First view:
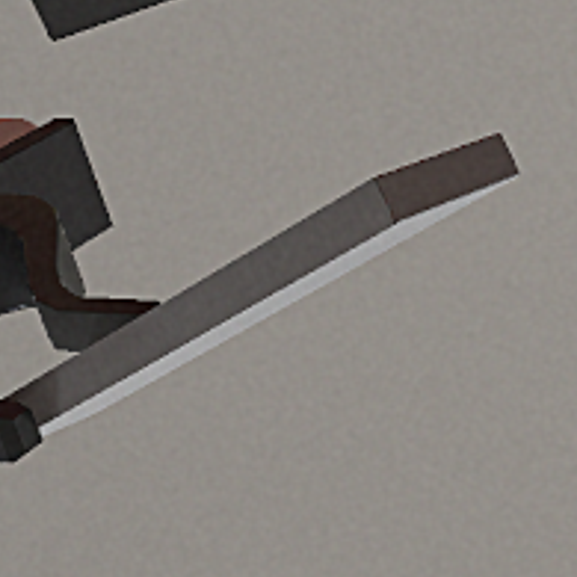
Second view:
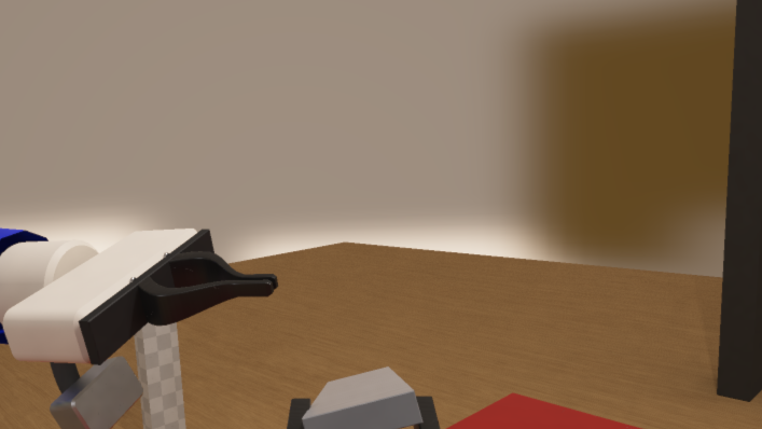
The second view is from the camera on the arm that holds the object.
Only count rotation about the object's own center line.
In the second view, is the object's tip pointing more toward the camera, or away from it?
Away

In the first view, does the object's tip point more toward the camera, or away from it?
Toward

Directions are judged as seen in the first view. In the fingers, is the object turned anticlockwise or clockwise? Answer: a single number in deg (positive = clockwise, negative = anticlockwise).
13
